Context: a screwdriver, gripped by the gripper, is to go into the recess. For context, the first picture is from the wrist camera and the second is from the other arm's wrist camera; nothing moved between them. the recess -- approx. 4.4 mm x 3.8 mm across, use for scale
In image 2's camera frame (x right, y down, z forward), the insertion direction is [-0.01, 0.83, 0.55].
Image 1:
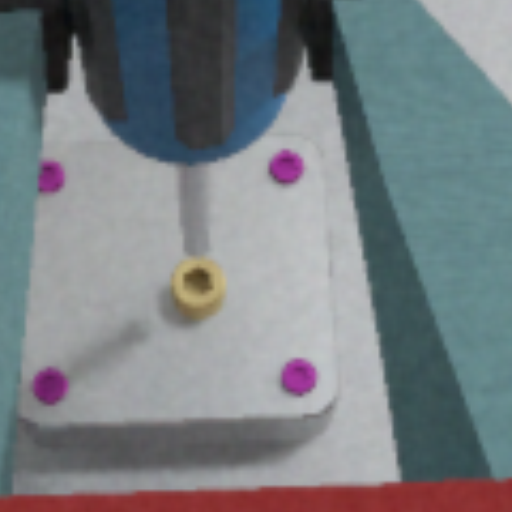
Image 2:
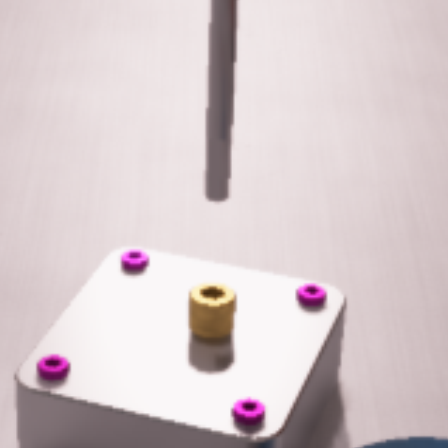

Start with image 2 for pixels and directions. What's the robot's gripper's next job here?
It's lined up and straight, so guide it straight in.
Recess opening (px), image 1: (198, 281)
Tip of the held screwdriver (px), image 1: (196, 245)
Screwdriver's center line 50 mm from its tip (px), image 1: (189, 95)
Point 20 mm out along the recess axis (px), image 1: (196, 236)
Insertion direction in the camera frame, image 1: [0.04, 0.35, 0.94]
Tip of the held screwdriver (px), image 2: (216, 197)
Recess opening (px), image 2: (212, 293)
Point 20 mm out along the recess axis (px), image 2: (217, 174)
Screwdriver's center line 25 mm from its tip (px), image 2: (223, 34)
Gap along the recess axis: 0.0162 m
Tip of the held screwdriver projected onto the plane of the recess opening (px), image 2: (212, 293)
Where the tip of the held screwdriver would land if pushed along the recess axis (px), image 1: (198, 282)
